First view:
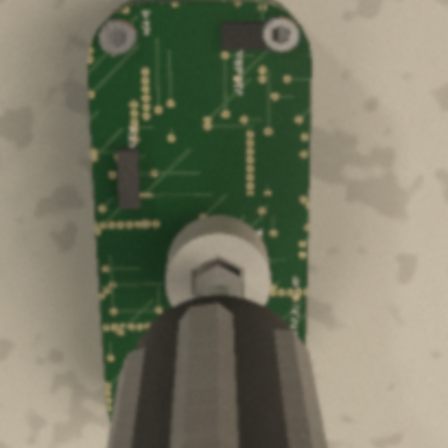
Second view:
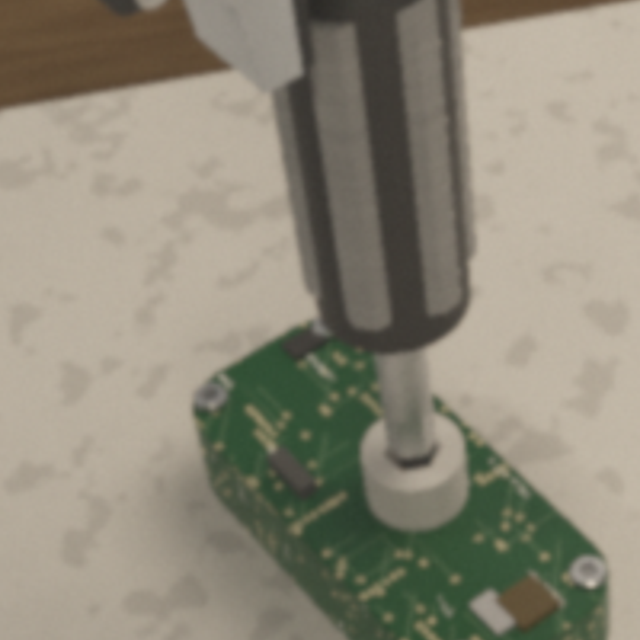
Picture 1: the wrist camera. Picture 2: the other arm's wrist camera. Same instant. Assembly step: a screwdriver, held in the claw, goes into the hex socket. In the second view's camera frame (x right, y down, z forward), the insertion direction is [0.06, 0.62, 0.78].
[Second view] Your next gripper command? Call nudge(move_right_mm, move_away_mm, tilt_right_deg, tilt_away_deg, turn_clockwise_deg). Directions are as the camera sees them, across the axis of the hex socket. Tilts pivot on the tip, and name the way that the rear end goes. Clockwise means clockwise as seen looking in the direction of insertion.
nudge(0.0, 0.1, 0, 0, 0)
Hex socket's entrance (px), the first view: (218, 283)
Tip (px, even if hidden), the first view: (218, 288)
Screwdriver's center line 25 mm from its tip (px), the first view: (218, 345)
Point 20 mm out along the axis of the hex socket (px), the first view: (219, 326)
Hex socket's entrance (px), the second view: (412, 449)
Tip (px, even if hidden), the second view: (411, 441)
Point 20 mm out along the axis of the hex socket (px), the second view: (403, 373)
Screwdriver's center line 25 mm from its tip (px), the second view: (399, 344)
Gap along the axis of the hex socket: 2.3 mm
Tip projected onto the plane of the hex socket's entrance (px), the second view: (412, 450)
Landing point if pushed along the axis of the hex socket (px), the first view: (218, 283)
